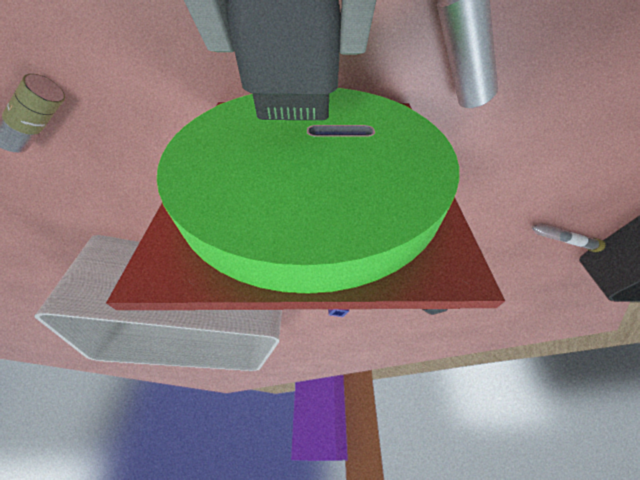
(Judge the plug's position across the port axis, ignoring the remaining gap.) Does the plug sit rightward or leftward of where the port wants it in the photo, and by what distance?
Leftward, 16.0 mm
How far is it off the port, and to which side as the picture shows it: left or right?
16.0 mm to the left
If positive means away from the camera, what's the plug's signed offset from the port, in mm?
-6.8 mm
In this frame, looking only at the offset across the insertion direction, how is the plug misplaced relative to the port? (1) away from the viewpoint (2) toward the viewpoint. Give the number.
2
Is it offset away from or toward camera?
Toward
